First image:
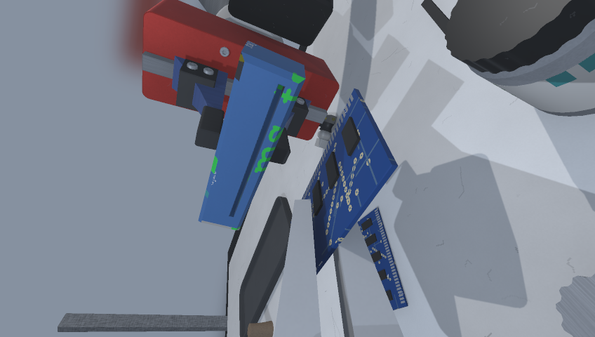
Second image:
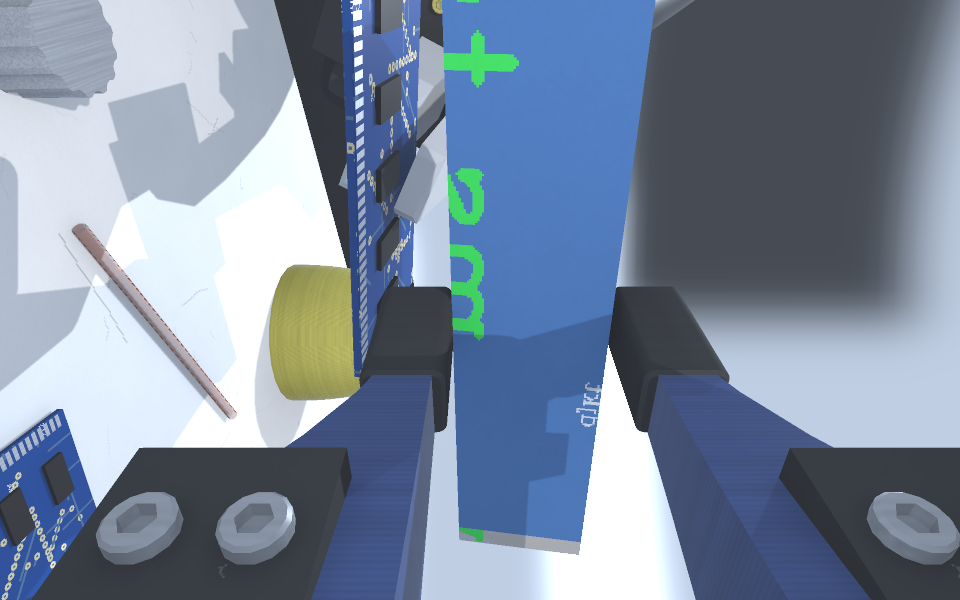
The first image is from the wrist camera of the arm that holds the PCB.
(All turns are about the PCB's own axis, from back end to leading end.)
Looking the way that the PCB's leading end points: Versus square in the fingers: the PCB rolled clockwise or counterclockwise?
Clockwise
